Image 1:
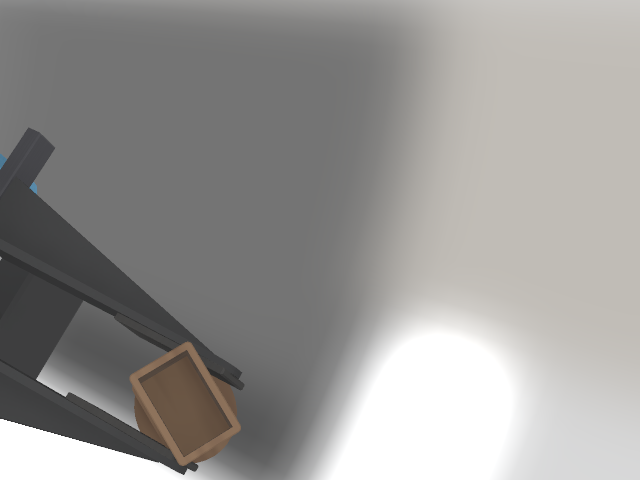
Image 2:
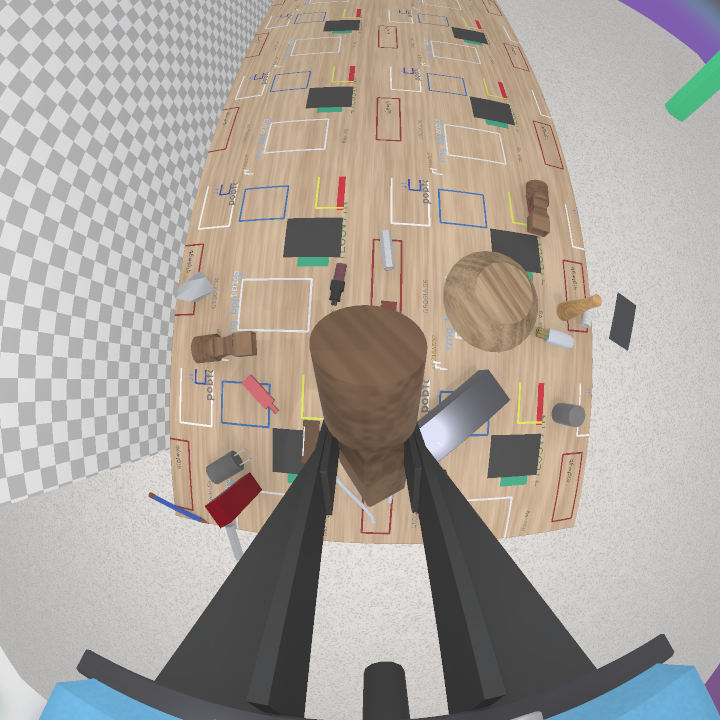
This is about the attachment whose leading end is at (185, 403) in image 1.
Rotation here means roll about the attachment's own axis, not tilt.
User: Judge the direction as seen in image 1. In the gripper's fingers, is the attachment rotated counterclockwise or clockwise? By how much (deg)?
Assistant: 29.1° clockwise

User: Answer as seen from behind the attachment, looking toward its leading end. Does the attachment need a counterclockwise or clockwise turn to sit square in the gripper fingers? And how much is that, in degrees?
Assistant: 29.1° clockwise

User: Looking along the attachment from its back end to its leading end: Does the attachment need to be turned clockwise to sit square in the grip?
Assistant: yes
